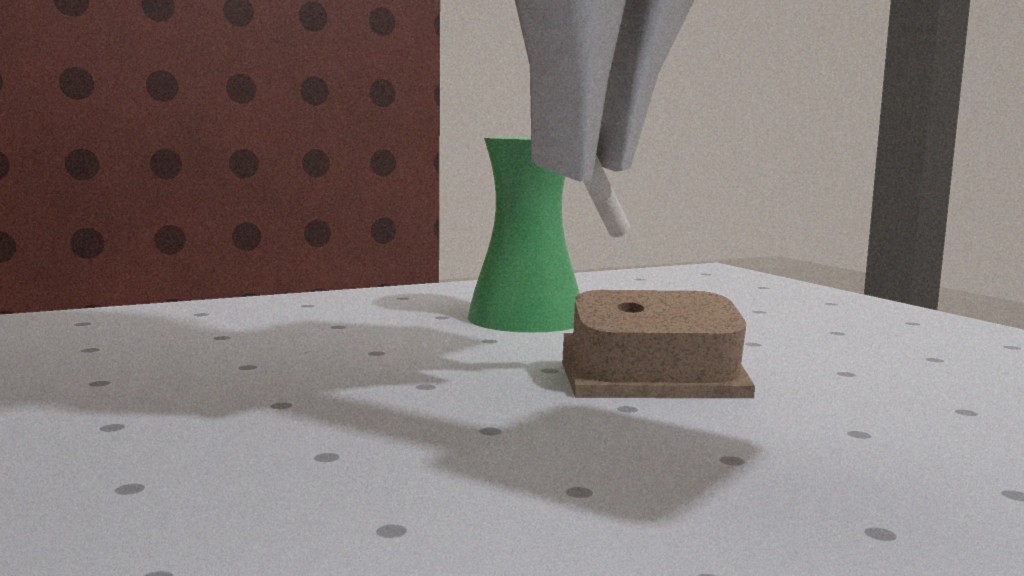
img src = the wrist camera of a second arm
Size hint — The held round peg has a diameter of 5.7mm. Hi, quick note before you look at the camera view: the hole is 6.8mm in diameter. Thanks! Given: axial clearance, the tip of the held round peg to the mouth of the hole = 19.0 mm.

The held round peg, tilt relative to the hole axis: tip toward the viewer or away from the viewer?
away

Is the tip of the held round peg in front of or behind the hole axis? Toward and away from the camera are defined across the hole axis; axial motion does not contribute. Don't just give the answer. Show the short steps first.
Tip at (619, 229), hole at (631, 307)
Gap along the axis ≈ 19.0 mm
Pushed straight in, it lands at (614, 300)
Its miss has a component of 6.0 px away from the viewer
Scale that way ≈ 1.46 px/mm
Offset = 6.0 / 1.46 = 4.1 mm
=> behind

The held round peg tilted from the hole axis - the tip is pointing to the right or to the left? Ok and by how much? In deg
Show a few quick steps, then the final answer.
Tip at (619, 229)
10 mm back along its center line: (604, 198)
If it were straight, that would be at (622, 191)
The difference has a component of 17.1 px to the left
At about 4.1 px/mm, that's 17.1 / 4.1 = 4.2 mm
Its rear end leans asin(4.2 / 10) = 25° that way, so its tip points to the right
=> right, 25°

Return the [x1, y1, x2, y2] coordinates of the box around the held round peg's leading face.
[609, 222, 630, 237]

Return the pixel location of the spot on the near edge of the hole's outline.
(630, 312)

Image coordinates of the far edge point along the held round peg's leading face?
(618, 223)

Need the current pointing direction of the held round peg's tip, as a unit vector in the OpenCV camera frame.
[0.43, 0.72, 0.54]

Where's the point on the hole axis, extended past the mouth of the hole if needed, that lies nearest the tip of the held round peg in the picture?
(636, 236)

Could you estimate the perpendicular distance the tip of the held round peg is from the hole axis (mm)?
5.9 mm
